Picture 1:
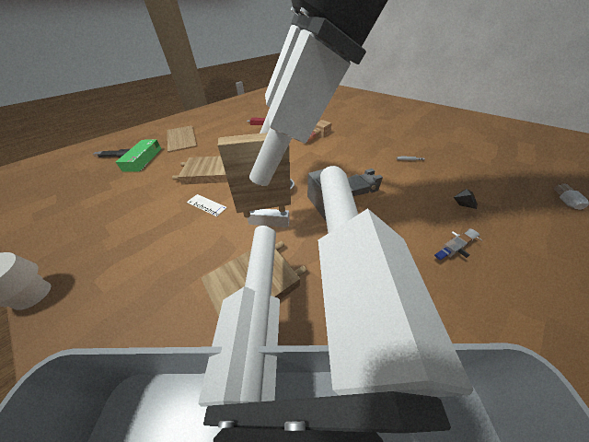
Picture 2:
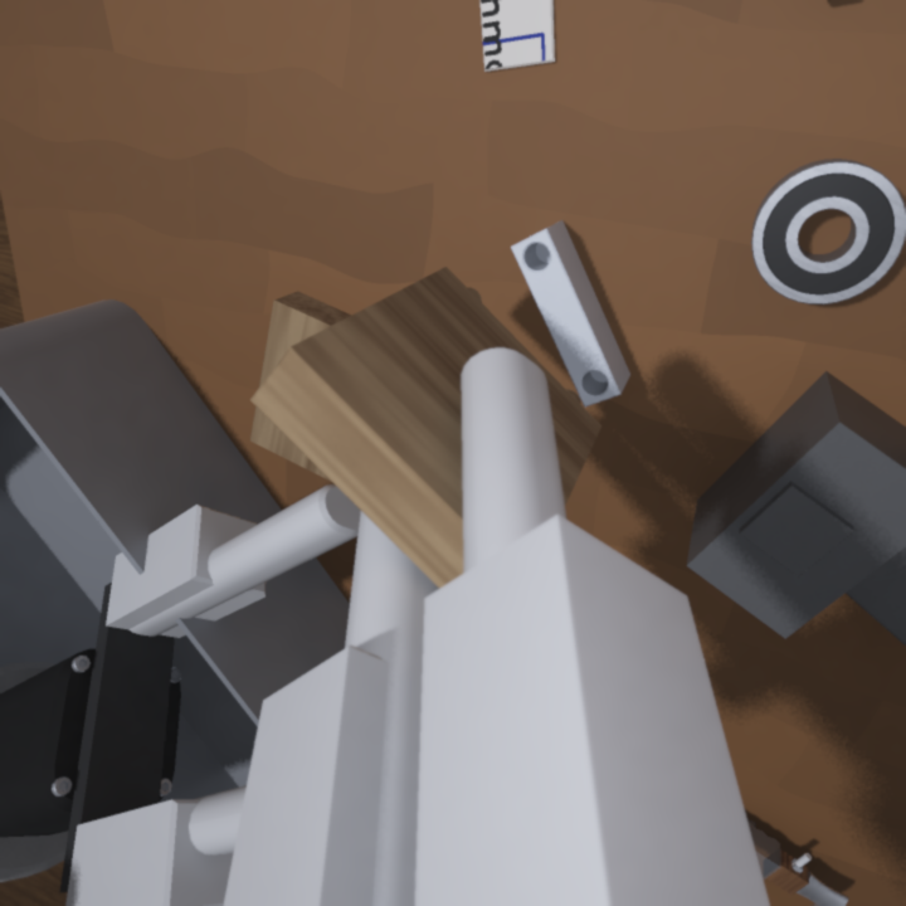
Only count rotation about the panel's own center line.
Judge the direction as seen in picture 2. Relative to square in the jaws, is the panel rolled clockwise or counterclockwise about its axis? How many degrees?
Counterclockwise, 4°

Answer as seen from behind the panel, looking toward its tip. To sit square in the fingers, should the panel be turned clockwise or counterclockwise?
Clockwise

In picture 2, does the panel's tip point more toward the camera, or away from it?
Away

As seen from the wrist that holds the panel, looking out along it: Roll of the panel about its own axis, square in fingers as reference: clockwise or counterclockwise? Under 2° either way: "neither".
Counterclockwise

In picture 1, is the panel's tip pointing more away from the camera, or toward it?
Away
